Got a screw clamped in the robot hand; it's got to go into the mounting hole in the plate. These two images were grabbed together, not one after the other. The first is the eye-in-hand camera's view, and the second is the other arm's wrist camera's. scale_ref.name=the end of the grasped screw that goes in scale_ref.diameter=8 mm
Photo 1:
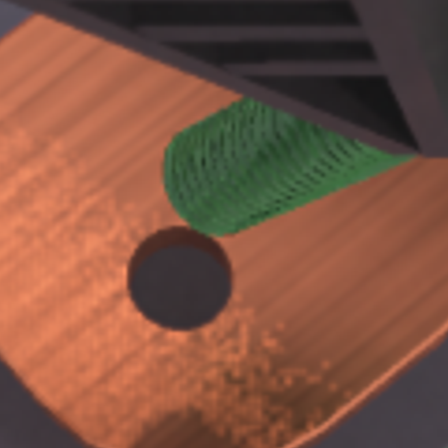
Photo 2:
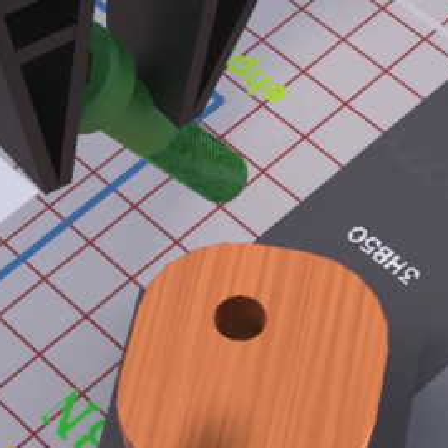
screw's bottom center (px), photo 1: (210, 181)
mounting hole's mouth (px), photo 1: (180, 278)
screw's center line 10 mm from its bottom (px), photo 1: (288, 144)
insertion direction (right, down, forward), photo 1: [-0.15, 0.08, 0.99]
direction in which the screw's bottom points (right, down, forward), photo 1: [-0.62, 0.11, 0.78]
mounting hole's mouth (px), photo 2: (240, 318)
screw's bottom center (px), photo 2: (223, 177)
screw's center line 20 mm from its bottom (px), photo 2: (167, 138)
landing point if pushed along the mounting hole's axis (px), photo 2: (222, 321)
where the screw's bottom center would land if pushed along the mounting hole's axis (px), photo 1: (212, 294)

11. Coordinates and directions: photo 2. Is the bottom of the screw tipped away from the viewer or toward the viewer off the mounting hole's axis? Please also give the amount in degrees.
22° away

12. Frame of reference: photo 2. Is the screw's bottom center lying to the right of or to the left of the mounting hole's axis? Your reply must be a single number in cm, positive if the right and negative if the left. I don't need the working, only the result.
-0.3

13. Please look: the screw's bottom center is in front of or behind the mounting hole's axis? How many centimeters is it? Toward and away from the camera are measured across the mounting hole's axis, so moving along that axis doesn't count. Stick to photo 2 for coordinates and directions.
0.1 cm in front

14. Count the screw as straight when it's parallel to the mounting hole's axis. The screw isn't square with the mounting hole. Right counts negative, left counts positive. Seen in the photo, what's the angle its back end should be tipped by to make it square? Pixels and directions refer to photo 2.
-21°

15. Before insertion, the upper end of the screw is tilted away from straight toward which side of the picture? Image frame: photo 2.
Left

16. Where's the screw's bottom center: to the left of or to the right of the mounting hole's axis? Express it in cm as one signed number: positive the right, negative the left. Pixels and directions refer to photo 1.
0.3

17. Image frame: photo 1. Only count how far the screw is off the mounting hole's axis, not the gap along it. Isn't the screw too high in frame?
No

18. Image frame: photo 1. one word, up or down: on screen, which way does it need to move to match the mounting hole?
up
